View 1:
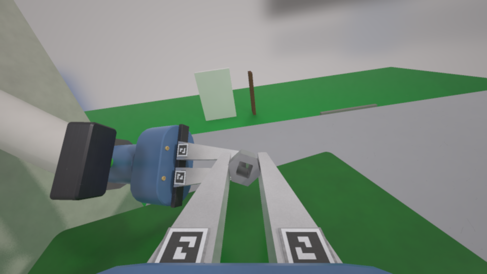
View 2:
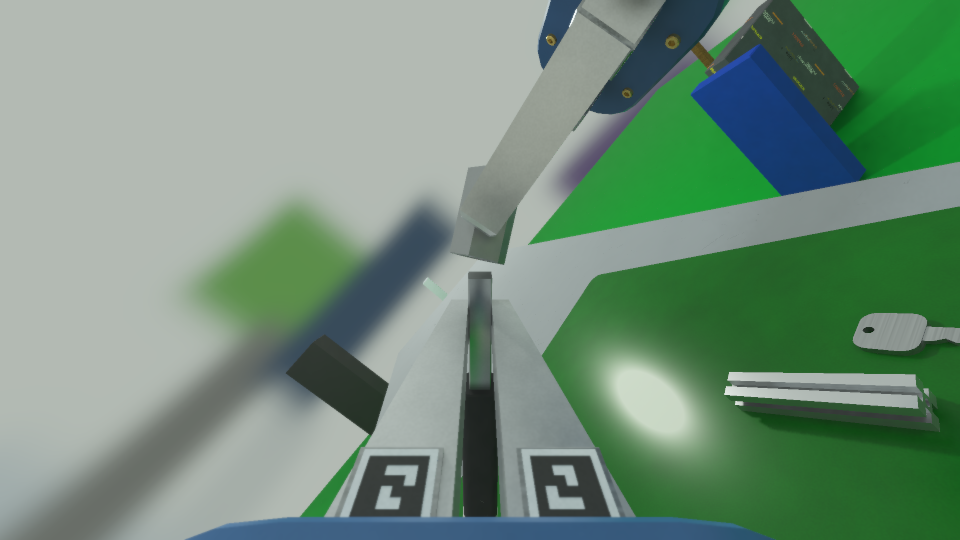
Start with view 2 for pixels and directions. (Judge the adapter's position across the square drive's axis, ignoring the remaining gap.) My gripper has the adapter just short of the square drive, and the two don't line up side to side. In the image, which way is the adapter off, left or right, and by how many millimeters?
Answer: Left, 1 mm
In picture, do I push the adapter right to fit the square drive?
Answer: Yes
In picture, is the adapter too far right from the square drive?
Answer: No
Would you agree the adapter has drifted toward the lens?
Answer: No
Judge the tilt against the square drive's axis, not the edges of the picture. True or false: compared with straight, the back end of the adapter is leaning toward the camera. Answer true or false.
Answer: false
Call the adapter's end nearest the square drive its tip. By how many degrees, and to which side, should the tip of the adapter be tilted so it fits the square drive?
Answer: 13° to the right
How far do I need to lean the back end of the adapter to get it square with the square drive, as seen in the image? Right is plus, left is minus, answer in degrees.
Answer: -13°
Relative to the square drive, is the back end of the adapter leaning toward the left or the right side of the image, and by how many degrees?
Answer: Toward the right side, 13 degrees
